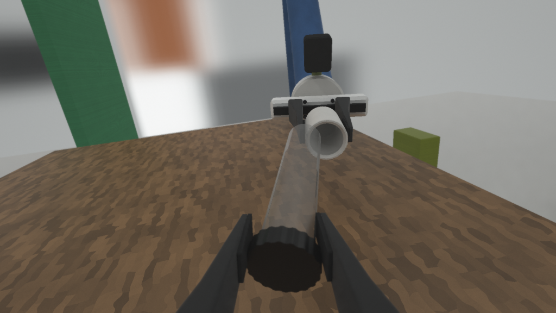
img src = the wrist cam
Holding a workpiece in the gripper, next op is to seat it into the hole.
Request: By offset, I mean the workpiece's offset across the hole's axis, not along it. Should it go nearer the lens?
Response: No
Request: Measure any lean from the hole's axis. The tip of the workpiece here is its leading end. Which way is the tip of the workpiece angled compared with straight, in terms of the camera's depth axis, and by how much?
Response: Toward the camera, 8.5°
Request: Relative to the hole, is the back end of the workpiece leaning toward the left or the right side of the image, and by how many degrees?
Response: Toward the left side, 6.0 degrees
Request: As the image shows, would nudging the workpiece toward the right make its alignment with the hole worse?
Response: No
